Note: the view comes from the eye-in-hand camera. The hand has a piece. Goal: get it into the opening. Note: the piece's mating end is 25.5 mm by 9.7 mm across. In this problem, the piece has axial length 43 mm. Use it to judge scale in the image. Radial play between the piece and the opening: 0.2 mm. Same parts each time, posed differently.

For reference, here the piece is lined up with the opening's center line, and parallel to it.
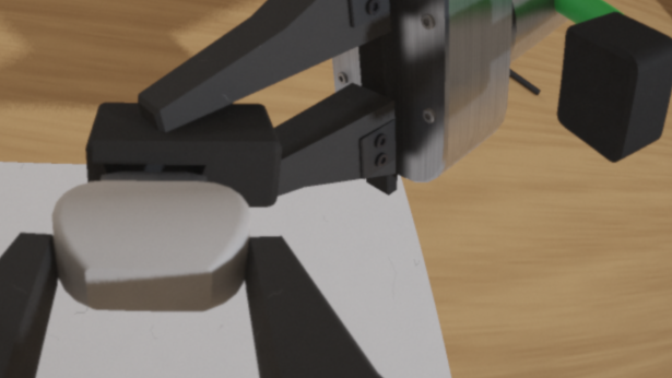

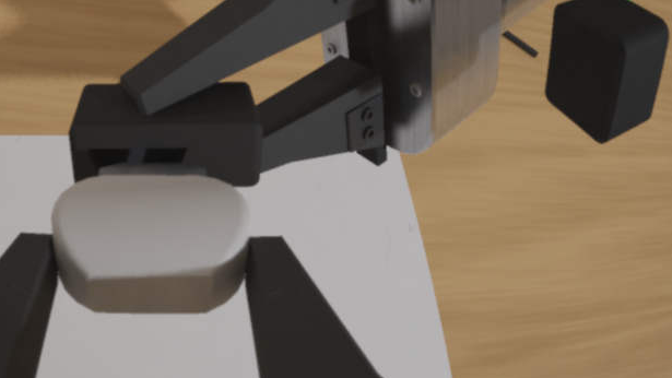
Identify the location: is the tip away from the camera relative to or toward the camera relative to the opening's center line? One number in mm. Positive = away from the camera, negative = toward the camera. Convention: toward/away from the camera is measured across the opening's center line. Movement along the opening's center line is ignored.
-0.5

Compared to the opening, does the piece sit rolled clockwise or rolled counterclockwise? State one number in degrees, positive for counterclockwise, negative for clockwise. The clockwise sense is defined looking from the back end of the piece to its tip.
-1

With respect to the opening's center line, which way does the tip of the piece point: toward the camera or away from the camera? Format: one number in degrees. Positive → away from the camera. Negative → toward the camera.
-1

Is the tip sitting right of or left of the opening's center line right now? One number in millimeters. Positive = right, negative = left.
4.2

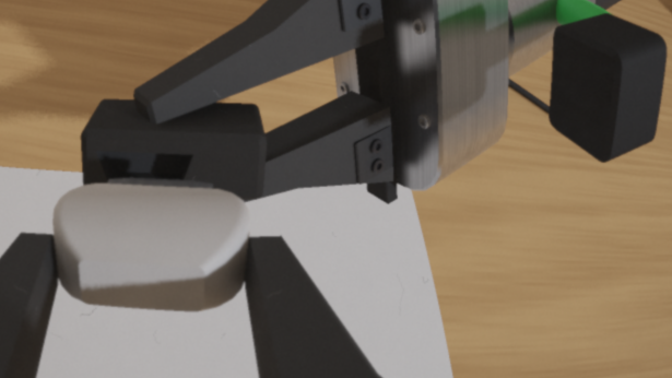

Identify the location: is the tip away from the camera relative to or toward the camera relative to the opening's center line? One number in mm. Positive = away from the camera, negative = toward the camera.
0.6

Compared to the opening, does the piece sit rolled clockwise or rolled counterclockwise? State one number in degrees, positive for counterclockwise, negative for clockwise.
0

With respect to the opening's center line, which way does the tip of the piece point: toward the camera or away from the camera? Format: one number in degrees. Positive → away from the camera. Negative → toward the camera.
1

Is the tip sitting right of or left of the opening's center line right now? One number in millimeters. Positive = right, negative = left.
5.8

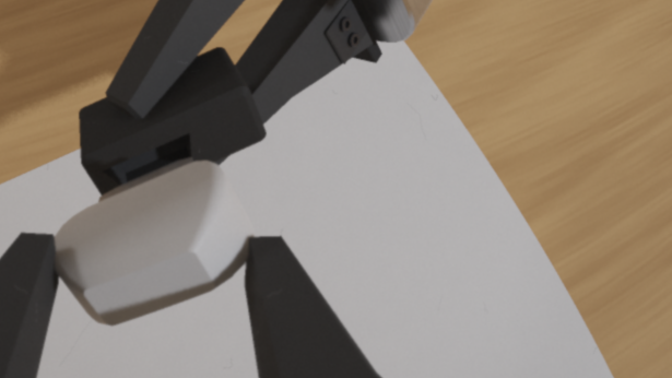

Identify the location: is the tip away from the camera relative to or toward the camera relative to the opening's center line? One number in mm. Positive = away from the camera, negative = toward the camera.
-3.0

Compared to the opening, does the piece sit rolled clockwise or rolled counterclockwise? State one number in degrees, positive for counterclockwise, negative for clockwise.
3

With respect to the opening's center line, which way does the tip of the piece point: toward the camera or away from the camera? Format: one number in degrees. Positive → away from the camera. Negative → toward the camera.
9

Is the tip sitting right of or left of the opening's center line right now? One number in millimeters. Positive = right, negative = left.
-0.6

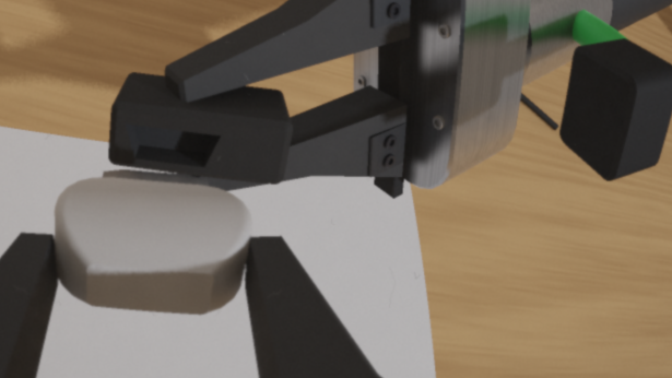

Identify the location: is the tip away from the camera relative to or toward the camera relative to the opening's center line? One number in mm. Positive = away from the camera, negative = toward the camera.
4.4

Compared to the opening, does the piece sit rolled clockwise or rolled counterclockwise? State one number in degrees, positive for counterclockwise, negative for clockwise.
0

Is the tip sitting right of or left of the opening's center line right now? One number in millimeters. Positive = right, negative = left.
-2.1
